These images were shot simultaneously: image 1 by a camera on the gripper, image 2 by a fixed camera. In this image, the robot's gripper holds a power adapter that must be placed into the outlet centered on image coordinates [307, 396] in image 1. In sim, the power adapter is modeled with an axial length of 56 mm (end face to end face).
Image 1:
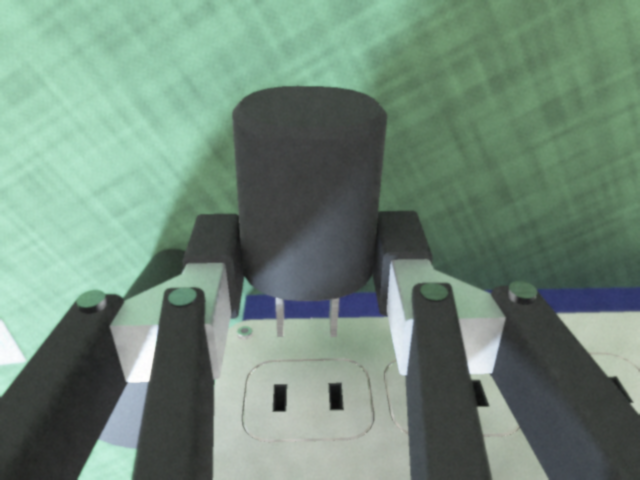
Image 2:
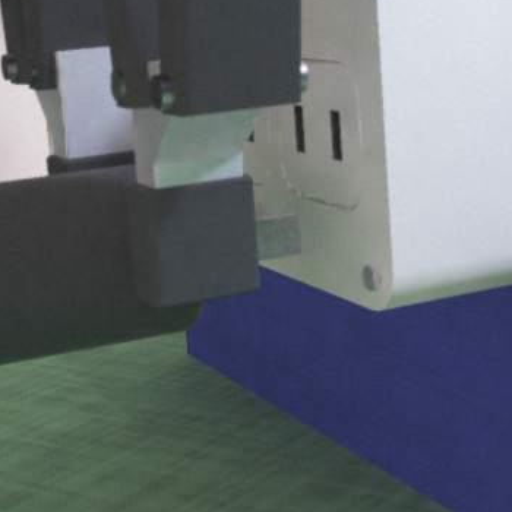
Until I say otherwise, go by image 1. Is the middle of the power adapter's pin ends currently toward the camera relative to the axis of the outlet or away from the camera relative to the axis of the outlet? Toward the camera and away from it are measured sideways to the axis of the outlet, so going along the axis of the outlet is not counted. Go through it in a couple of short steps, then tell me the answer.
Image 1: tip at (306, 329), outlet at (307, 396)
Image 2: tip at (282, 226), outlet at (317, 132)
Let g be the gap along the axis, d the offset away from image 1's camera, and s the offset to the right in image 1
s ≈ 0.1 mm
In image 1 it looks 15.8 mm out along the axis: 0.65 g + 0.76 d = 15.8
In image 2 it looks 14.3 mm across the axis (down is positive): 0.99 d - 0.14 s = 14.3
Solving: g = 7.4 mm, d = 14.5 mm
So: Away

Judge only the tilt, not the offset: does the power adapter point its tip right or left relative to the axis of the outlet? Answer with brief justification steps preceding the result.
Tip at (306, 329)
50 mm back along its center line: (309, 134)
If it were straight, that would be at (302, 134)
The difference has a component of 7.1 px right
At about 5.22 px/mm, that's 7.1 / 5.22 = 1.4 mm
Its rear end leans asin(1.4 / 50) = 2° that way, so its tip points left
So: Left

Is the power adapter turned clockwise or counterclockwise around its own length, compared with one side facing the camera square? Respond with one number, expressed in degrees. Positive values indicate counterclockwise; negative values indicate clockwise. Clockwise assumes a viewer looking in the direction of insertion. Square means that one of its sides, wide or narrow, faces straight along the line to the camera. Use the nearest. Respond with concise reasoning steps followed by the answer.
Across its tip, its midline runs from (277, 329) to (336, 329)
Square to the camera, that would run from (277, 328) to (336, 329)
So it's rolled about 1° counterclockwise
So: 1

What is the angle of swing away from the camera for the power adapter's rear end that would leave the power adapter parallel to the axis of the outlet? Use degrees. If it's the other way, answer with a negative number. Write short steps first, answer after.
Tip at (306, 329)
50 mm back along its center line: (309, 134)
If it were straight, that would be at (302, 134)
The difference has a component of 0.0 px toward the camera
At about 2.0 px/mm, that's 0.0 / 2.0 = 0.0 mm
Its rear end leans asin(0.0 / 50) = 0° that way
So: 0
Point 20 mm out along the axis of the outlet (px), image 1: (306, 331)
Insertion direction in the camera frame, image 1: [0.00, 0.84, 0.55]
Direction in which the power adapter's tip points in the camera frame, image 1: [-0.02, 0.84, 0.55]
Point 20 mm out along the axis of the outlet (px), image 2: (203, 147)
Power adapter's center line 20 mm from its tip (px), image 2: (165, 245)
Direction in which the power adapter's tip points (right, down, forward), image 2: [0.91, -0.12, 0.40]
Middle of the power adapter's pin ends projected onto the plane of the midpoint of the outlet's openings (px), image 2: (323, 220)
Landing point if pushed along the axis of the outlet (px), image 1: (307, 351)
